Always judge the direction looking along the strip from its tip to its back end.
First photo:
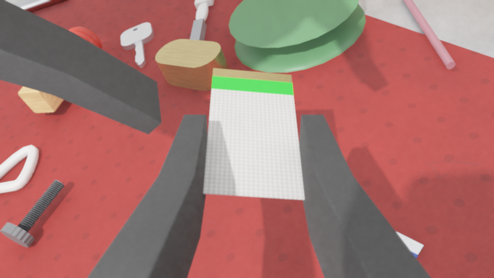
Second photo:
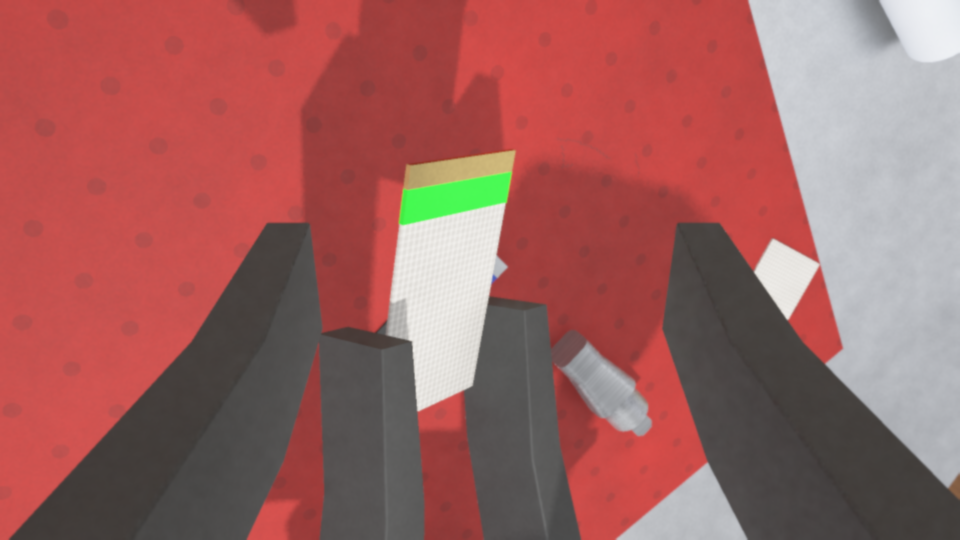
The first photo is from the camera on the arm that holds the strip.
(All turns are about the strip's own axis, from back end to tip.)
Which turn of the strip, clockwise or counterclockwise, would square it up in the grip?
Clockwise
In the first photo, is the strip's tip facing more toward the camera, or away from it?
Away
